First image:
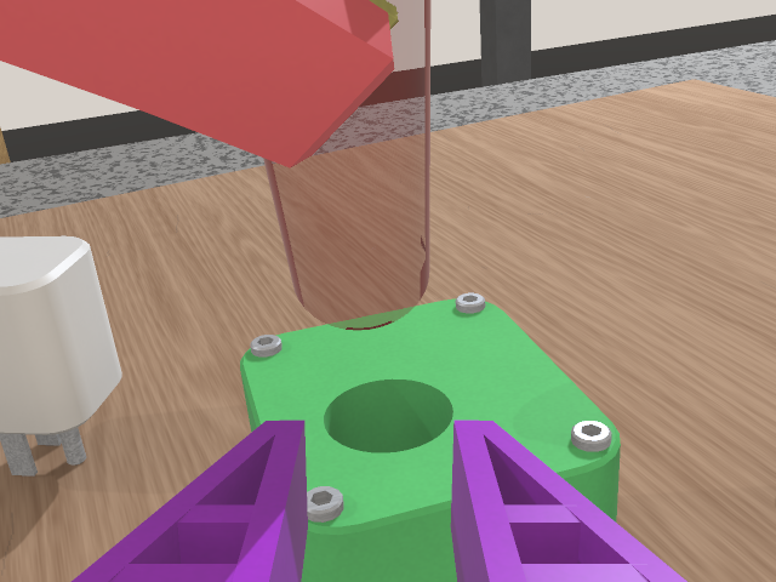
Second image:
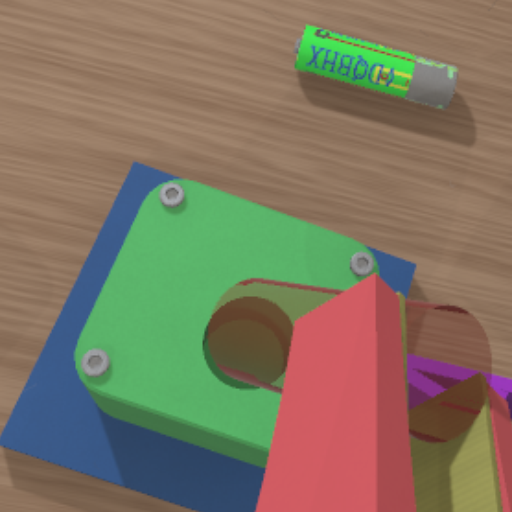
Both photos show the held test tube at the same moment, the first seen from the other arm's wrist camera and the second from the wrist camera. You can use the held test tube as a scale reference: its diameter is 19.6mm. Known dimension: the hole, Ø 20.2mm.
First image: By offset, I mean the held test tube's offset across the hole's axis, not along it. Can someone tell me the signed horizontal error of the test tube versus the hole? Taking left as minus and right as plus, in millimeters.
-2.0 mm

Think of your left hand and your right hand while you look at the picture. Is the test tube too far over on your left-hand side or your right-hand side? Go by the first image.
It's too far over on the left-hand side.

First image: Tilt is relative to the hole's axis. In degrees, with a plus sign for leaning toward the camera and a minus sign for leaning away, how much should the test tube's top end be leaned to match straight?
-31°
